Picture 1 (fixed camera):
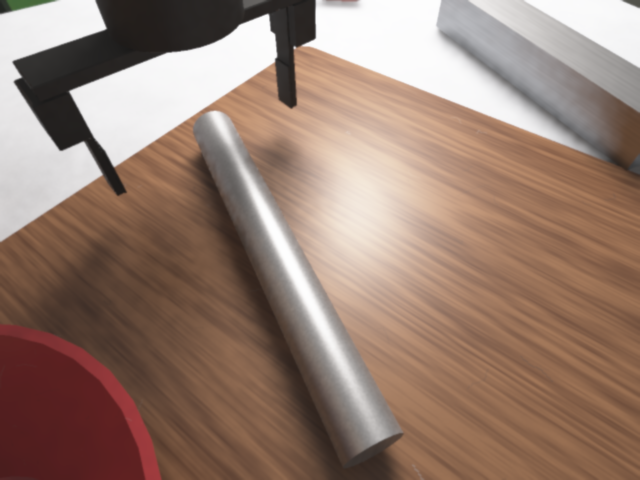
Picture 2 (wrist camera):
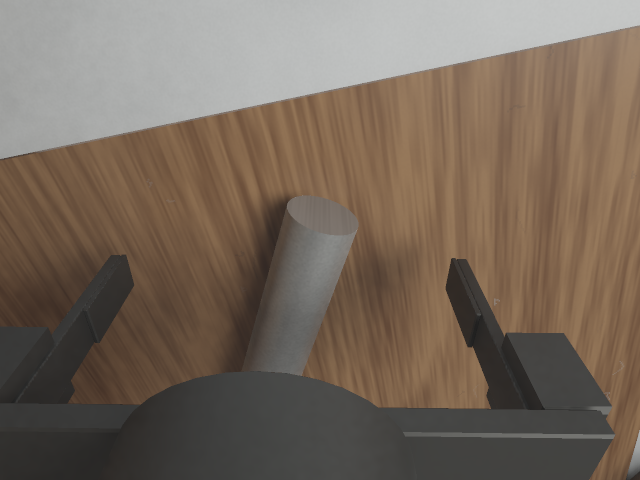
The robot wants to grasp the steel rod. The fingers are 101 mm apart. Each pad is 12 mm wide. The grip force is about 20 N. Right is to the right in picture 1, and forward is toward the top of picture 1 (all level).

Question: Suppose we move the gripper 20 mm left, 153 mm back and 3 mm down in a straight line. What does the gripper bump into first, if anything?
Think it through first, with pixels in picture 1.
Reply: Path of the gripper's tip: (210, 141) to (76, 457)
Height above the table: 18 mm to 15 mm
After 59 mm, a finger hits the steel rod at (256, 170).
Answer: The steel rod
